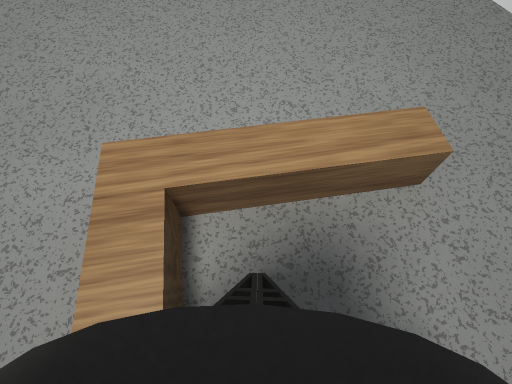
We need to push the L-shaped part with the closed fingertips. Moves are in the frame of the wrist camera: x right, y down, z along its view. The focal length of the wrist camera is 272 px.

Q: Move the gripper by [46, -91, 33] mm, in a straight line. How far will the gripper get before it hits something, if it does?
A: About 43 mm

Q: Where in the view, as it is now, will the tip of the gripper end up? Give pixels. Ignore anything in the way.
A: [349, 76]

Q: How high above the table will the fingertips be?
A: 31 mm

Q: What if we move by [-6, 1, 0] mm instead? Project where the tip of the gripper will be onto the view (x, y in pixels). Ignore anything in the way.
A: [241, 285]
